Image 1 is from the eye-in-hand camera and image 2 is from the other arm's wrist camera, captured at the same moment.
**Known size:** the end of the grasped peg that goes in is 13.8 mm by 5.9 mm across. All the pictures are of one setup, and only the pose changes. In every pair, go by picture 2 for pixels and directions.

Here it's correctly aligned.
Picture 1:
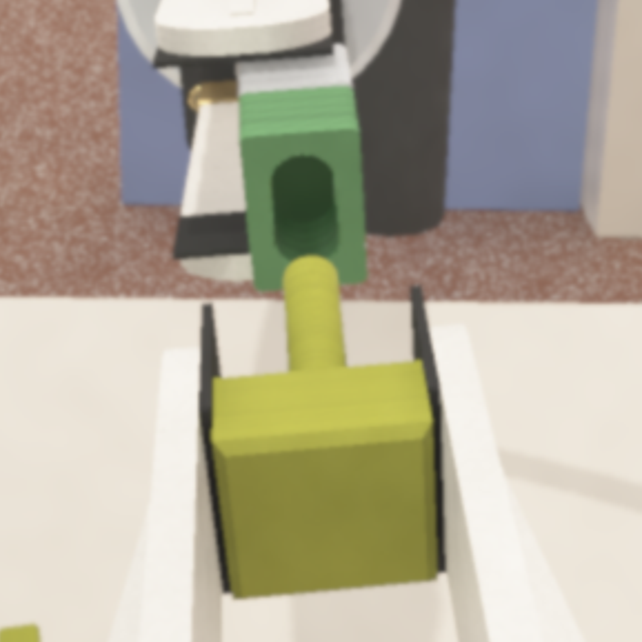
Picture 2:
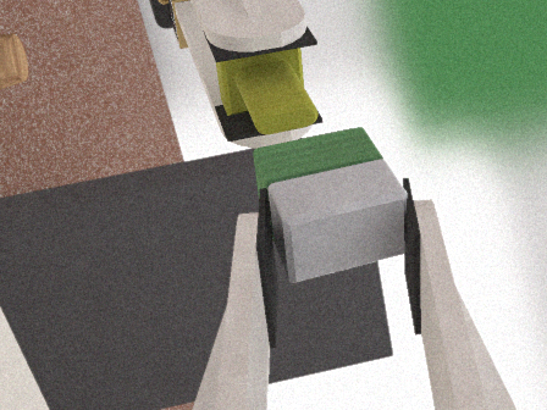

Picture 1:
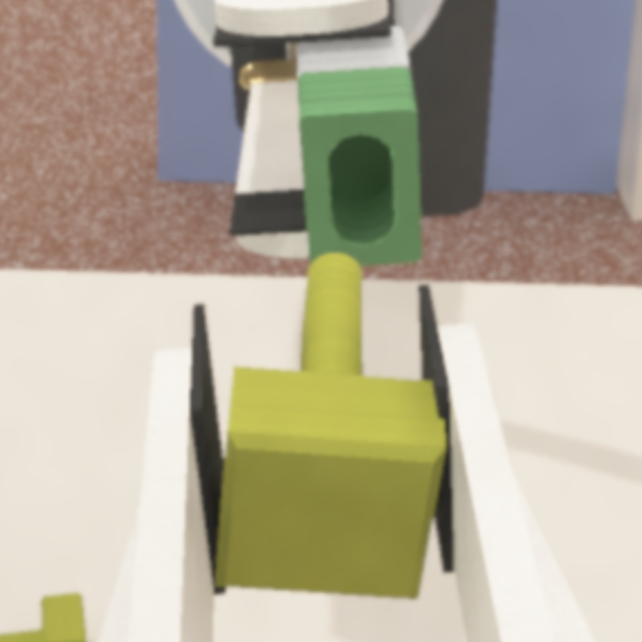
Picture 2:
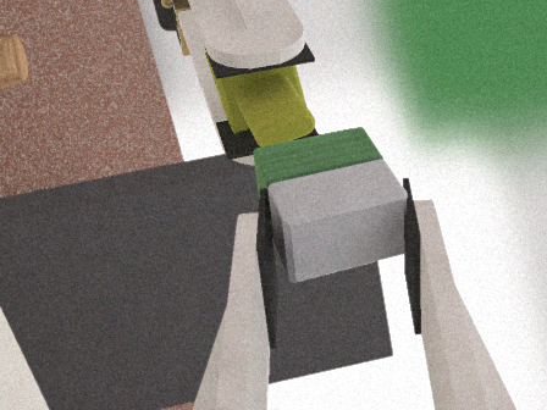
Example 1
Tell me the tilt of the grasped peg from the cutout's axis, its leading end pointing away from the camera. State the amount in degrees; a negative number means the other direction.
-2
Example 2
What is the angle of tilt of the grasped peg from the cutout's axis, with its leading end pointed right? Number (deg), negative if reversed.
2
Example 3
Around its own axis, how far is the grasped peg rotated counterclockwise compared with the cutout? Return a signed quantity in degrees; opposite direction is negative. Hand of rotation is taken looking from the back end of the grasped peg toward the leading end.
-9
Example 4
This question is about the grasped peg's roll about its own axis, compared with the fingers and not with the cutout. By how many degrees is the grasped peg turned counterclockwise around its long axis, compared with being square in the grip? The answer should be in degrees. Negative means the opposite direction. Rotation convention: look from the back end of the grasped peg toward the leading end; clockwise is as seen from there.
-9
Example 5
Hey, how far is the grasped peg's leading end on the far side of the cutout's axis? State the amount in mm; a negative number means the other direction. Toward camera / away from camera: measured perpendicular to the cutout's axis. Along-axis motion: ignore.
4.2
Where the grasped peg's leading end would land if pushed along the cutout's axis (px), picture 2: (314, 186)

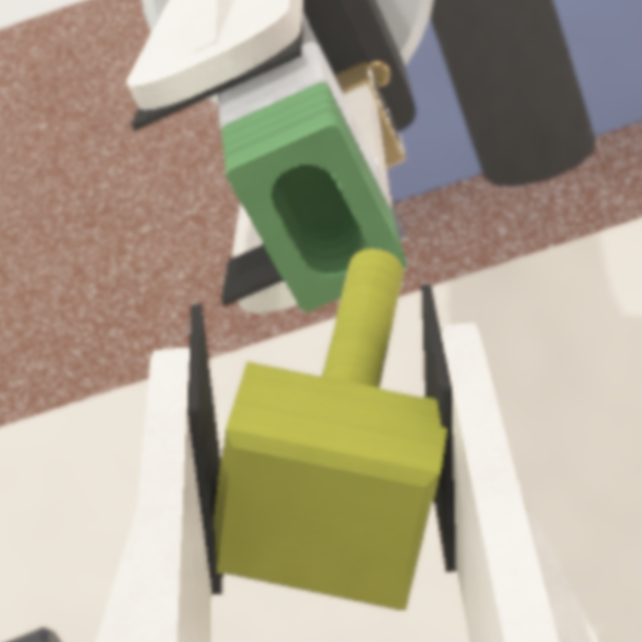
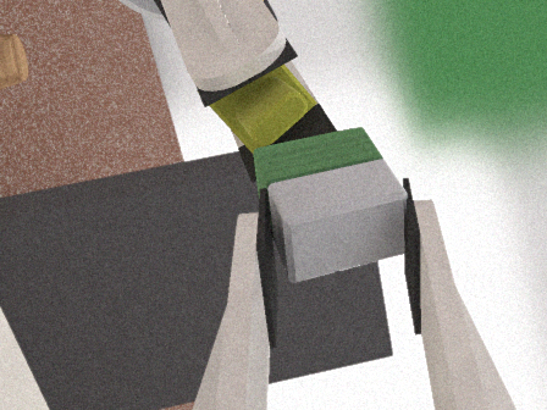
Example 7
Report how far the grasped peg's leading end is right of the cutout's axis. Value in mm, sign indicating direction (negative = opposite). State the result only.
-1.3
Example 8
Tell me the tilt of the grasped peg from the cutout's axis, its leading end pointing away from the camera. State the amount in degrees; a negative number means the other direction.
-17
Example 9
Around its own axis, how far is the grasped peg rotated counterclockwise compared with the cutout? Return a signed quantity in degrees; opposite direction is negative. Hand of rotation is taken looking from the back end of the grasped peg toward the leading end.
-31
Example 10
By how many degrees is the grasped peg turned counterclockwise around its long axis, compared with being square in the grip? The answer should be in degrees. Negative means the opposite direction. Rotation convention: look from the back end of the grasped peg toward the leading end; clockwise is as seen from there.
-10
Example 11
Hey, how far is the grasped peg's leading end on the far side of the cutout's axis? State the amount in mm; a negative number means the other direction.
-4.2
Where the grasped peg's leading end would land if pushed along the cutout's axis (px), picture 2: (297, 155)
